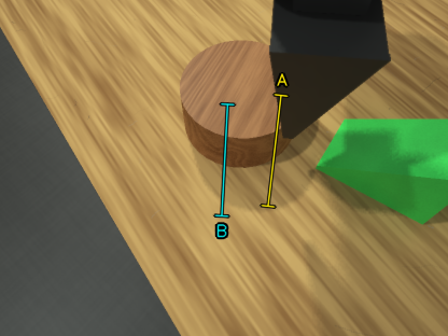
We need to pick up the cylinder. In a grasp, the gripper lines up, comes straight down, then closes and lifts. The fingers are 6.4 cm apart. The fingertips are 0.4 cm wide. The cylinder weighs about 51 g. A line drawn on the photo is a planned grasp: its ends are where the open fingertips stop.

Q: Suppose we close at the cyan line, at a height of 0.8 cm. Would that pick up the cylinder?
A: No.
